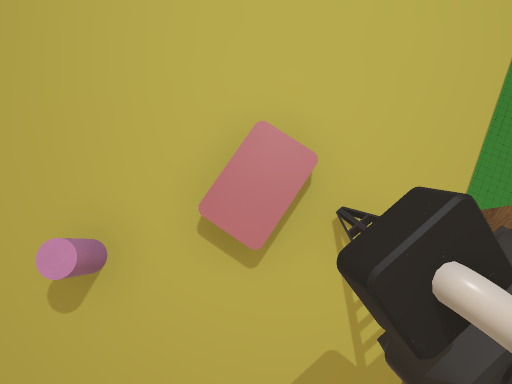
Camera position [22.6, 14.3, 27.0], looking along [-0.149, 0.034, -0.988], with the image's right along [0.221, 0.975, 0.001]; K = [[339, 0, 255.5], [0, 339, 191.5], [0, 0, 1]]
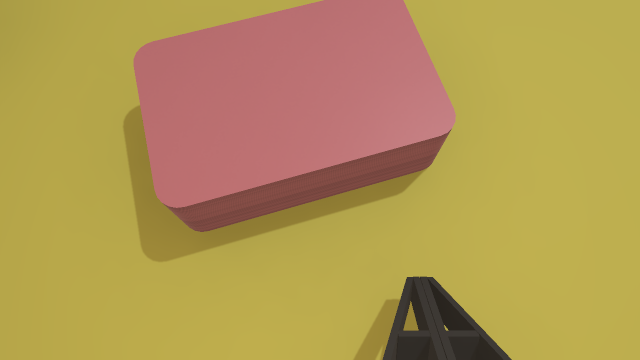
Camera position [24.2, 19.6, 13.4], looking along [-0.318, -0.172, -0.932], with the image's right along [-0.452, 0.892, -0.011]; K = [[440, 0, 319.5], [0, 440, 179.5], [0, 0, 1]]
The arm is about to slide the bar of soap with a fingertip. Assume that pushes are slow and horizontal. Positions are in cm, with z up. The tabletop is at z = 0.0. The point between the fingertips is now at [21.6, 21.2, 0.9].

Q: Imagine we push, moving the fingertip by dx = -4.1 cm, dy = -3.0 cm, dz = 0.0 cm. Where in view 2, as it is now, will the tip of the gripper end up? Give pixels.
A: [380, 126]

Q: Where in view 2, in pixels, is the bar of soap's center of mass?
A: [292, 108]

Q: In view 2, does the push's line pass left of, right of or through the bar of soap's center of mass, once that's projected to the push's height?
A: Right of it

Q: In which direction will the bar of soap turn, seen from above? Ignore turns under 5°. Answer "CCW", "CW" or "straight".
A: CCW
